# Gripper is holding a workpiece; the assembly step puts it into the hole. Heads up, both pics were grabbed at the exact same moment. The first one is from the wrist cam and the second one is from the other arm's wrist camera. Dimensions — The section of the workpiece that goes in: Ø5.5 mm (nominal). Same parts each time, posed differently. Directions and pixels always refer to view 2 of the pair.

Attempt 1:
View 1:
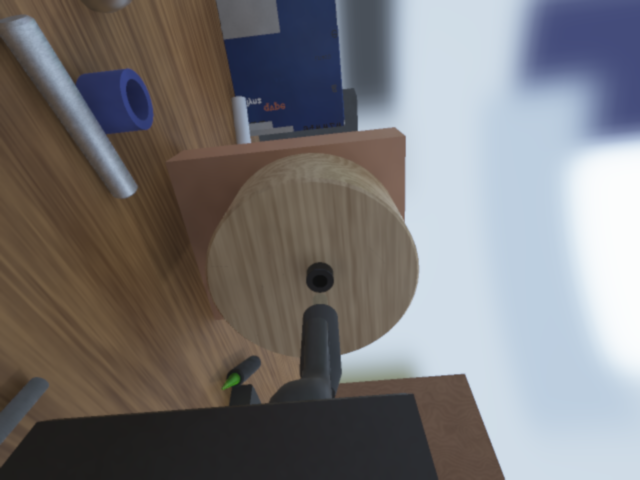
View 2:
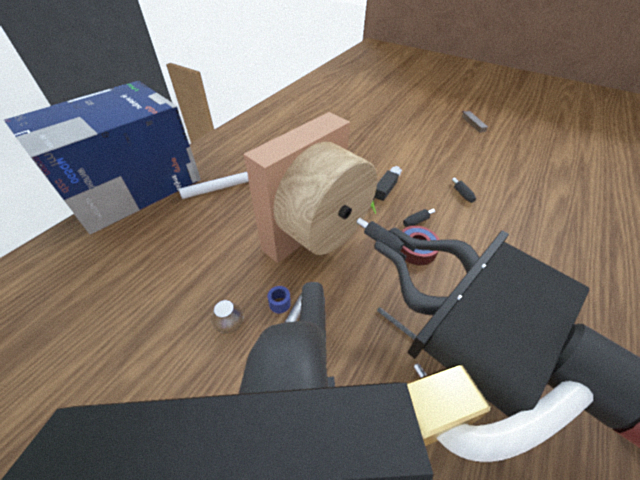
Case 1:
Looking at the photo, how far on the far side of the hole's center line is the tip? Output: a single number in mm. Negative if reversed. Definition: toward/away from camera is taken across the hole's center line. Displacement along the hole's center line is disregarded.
0.0
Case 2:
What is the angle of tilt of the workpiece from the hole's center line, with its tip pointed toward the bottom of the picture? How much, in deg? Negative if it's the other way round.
0
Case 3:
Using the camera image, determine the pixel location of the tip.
(357, 220)
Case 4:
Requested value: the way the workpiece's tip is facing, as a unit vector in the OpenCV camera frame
[-0.72, -0.53, 0.45]
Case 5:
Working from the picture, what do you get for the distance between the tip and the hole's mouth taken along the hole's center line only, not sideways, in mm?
11.0 mm

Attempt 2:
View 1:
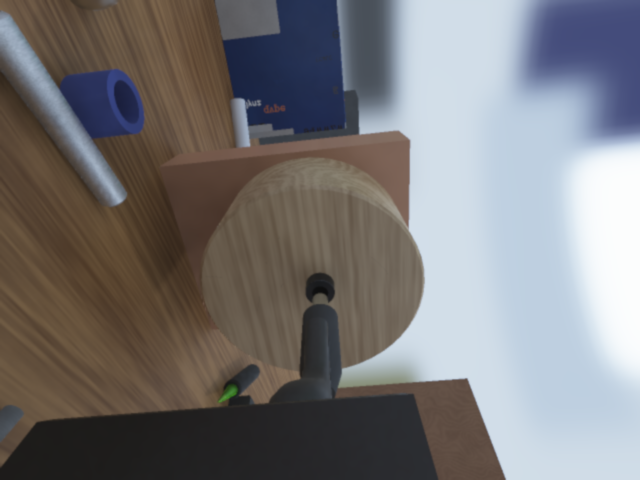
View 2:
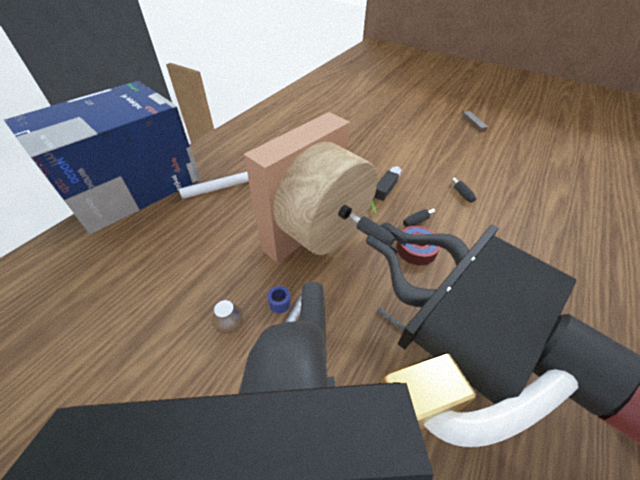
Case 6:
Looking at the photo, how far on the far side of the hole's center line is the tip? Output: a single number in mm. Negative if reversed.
0.0
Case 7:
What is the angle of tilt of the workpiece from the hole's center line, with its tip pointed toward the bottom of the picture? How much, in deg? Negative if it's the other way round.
0
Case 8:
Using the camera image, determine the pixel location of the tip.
(350, 215)
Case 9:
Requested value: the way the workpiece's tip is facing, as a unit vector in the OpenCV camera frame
[-0.72, -0.52, 0.45]
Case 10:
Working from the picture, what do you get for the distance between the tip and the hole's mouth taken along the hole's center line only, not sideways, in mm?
3.2 mm

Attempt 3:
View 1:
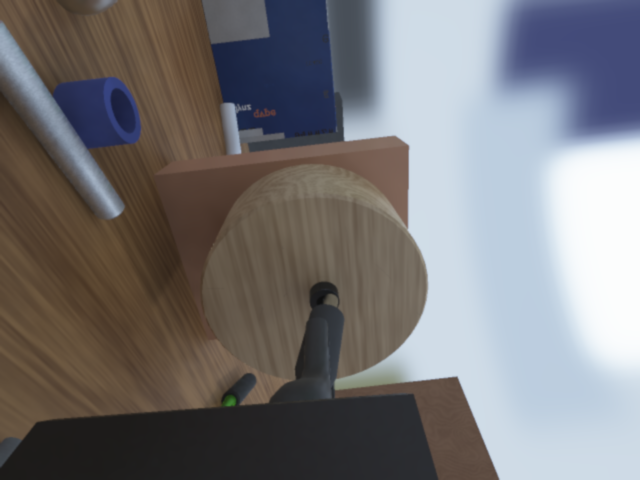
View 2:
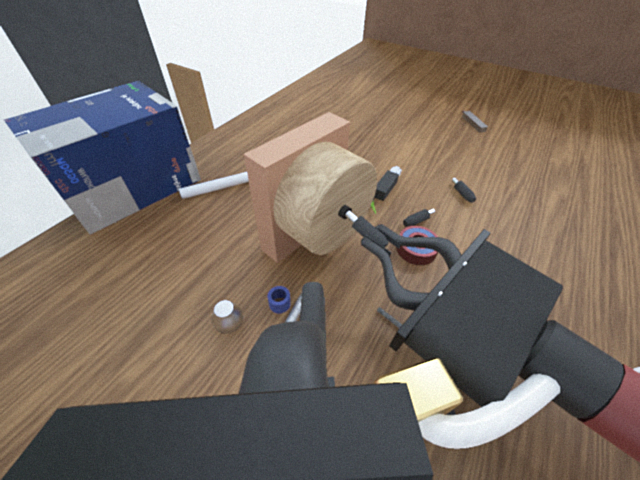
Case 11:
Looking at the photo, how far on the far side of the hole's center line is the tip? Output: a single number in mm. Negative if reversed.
-2.9
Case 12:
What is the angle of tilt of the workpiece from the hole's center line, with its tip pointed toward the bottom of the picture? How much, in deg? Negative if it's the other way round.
-8
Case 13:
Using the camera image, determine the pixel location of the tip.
(346, 212)
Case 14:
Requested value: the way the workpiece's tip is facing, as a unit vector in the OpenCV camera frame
[-0.69, -0.66, 0.30]
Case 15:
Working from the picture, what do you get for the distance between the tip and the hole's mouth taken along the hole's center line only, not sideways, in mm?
0.5 mm

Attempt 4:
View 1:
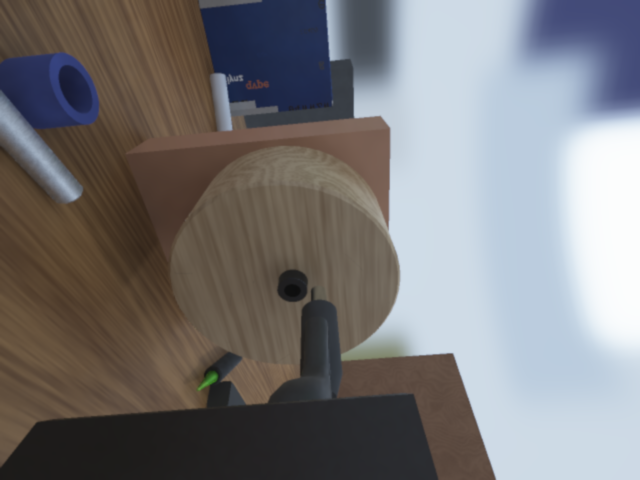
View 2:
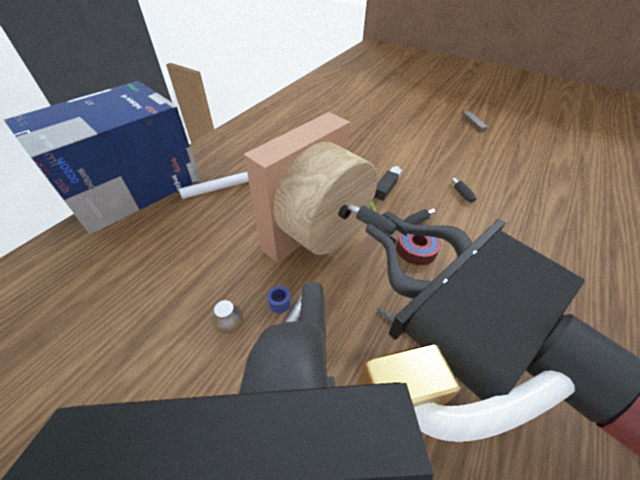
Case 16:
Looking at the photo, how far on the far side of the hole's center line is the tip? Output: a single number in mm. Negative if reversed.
-7.4
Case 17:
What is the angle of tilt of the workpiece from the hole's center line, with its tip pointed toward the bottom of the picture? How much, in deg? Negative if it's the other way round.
3
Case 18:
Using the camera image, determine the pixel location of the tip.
(349, 206)
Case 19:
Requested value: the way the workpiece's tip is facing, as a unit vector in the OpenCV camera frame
[-0.76, -0.49, 0.43]
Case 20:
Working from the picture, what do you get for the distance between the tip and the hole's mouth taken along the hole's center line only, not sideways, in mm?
1.2 mm
